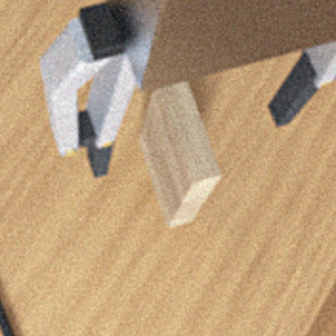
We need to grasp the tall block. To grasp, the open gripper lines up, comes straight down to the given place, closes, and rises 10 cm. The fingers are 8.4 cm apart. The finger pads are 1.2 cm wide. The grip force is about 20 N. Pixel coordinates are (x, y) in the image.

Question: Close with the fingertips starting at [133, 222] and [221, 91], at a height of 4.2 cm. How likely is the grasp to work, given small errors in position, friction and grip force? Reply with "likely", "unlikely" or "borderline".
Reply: likely
